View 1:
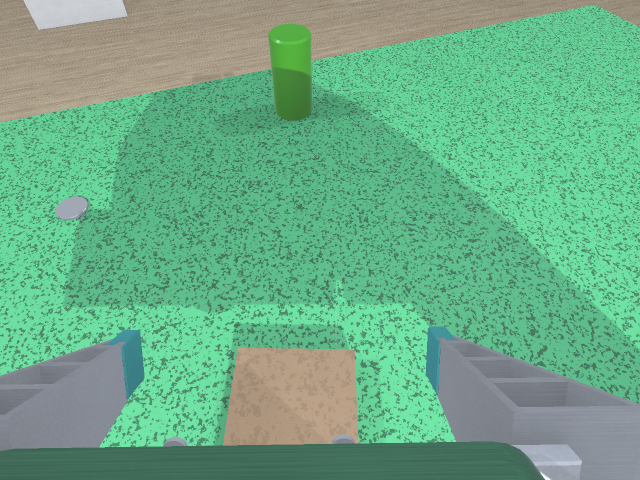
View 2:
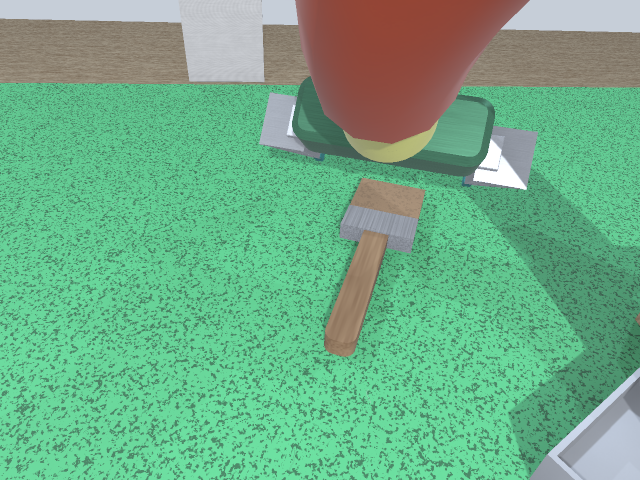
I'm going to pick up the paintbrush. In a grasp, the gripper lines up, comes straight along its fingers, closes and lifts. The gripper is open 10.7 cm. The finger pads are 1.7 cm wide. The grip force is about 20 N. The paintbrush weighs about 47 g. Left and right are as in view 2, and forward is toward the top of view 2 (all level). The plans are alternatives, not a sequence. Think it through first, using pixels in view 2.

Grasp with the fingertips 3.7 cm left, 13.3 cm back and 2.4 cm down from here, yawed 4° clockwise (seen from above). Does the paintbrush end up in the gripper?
Open fingertips: (267, 282) and (446, 335)
Their height above the table: 1.6 cm
Way in: clear.
The fingers overlap it by 0.3 cm from their tips.
Width at the pads: 1.7 cm
Once gripped, the pads press on it about 5° from head-on.
Weight: about 47 g
Center of mass: (376, 235)
The pads can hold that.
Answer: Yes.

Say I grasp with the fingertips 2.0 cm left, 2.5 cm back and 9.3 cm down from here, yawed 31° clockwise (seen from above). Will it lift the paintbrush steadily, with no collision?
Open fingertips: (315, 241) and (407, 306)
Their height above the table: -5.3 cm
Way in: a finger hits the paintbrush at (332, 310).
Answer: No

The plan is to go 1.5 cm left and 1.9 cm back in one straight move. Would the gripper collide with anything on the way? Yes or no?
Path of the gripper's tip: (392, 160) to (375, 172)
Height above the table: 4.0 cm to 4.0 cm
Nothing is in the way.
Answer: No

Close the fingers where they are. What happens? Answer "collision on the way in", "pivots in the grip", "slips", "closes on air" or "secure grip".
Open fingertips: (326, 149) and (463, 172)
Their height above the table: 4.0 cm
Way in: clear.
Between the pads: nothing. They close 2.8 cm to the side of it.
Answer: closes on air

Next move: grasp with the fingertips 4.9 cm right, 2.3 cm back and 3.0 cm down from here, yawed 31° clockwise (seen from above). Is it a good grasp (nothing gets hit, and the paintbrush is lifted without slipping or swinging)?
Open fingertips: (399, 183) and (517, 245)
Their height above the table: 1.0 cm
Way in: a finger hits the paintbrush at (386, 188).
Answer: No

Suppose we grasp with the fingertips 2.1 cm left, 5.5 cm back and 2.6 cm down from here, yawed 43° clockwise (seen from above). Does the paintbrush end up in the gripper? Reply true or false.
Open fingertips: (328, 193) and (417, 274)
Their height above the table: 1.5 cm
Way in: clear.
The fingers overlap it by 0.8 cm from their tips.
They meet a corner or a slope.
That's too steep for friction to hold.
Answer: false

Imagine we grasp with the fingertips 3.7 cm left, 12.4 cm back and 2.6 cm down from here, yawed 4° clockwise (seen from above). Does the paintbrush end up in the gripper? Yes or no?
Open fingertips: (268, 275) and (441, 325)
Their height above the table: 1.4 cm
Way in: clear.
The fingers overlap it by 0.7 cm from their tips.
Width at the pads: 1.7 cm
Once gripped, the pads press on it head-on.
Weight: about 47 g
Center of mass: (376, 235)
The pads can hold that.
Answer: Yes

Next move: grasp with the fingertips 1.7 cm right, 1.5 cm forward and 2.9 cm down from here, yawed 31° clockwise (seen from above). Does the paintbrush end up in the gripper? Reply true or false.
Open fingertips: (359, 159) and (460, 211)
Their height above the table: 1.1 cm
Way in: clear.
The fingers overlap it by 1.1 cm from their tips.
They meet a corner or a slope.
That's too steep for friction to hold.
Answer: false
